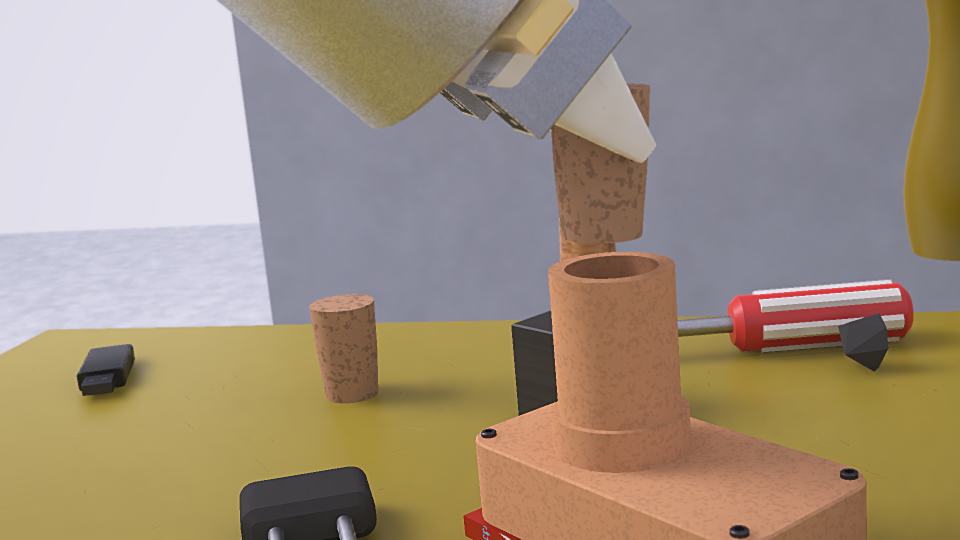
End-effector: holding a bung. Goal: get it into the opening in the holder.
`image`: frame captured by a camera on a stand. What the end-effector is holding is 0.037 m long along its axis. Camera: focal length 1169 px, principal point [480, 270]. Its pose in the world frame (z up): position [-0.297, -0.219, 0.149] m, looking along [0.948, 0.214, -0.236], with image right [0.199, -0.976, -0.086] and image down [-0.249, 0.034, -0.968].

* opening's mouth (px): [611, 266]
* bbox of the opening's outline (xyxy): [564, 255, 658, 278]
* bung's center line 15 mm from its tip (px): [600, 175]
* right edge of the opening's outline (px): [658, 263]
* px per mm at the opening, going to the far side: 1.0
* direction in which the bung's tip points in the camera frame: [0.04, 0.97, 0.22]
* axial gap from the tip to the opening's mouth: 8.1 mm
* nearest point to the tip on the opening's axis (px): [609, 235]
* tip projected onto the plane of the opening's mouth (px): [603, 266]

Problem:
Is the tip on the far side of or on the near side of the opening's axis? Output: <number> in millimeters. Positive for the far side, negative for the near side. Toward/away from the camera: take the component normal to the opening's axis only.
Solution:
0.6

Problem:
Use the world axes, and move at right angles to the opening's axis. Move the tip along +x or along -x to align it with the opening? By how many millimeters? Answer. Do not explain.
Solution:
0.4 mm -x

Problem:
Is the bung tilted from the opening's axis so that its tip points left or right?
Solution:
left

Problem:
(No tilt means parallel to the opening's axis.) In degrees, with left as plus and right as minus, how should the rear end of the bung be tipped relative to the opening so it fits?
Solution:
+3°

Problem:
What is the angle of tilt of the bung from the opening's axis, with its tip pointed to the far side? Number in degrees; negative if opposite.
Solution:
-1

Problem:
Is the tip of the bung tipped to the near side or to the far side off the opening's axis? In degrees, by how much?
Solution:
1° to the near side

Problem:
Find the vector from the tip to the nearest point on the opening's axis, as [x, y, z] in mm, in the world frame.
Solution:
[-0.4, -2.0, 0.0]

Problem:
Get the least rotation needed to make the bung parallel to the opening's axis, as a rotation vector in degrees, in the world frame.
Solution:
[-2, -2, 0]

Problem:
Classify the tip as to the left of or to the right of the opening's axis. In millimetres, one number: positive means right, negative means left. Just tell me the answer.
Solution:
-1.9

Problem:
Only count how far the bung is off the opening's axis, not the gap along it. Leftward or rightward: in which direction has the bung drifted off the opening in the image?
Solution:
Leftward
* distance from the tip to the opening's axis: 2.0 mm
